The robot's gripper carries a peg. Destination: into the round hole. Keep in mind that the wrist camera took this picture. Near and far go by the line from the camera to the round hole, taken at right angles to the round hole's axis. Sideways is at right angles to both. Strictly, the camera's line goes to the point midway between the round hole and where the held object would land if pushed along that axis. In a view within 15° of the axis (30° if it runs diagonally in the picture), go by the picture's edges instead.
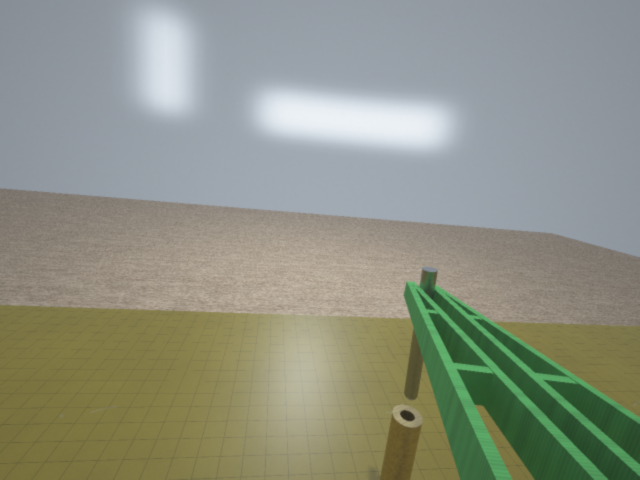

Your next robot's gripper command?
Tilt the peg's upper end 2.0 degrees right and 2.7 degrees away from the camera, pivoting on its bottom. Then push it straight in.
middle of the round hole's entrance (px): [407, 415]
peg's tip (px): [410, 398]
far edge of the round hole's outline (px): [408, 410]
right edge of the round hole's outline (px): [414, 418]
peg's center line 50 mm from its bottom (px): [428, 279]
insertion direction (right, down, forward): [-0.10, 0.97, 0.24]
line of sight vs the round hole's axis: 51.0 degrees
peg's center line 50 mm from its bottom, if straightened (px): [433, 278]
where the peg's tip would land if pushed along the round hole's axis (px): [406, 414]
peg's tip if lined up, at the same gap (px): [410, 399]
